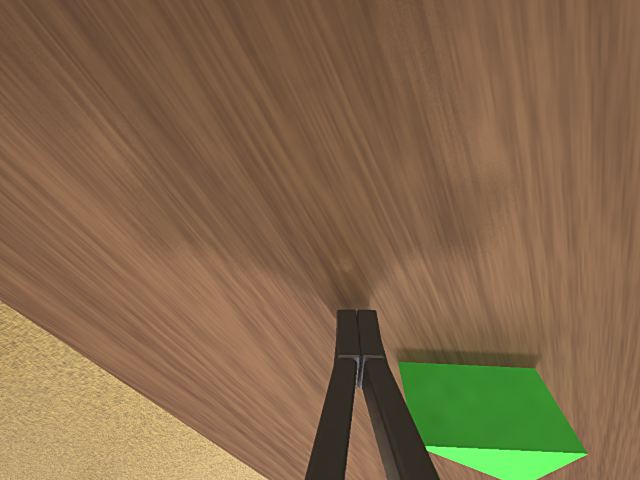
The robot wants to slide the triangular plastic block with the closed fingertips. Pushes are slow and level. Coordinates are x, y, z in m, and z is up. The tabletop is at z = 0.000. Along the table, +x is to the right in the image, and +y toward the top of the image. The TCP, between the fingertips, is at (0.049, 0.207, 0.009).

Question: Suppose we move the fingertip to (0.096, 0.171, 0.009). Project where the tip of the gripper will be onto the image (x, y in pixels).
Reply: (458, 385)

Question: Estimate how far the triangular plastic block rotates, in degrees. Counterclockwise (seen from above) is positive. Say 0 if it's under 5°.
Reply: 18

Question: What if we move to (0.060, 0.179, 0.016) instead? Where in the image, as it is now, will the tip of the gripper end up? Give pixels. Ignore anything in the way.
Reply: (378, 388)

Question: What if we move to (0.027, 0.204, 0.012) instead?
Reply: (293, 339)

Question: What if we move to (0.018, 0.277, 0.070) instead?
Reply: (9, 354)

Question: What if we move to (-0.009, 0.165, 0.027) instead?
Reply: (202, 432)

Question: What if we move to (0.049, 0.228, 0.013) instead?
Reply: (360, 291)
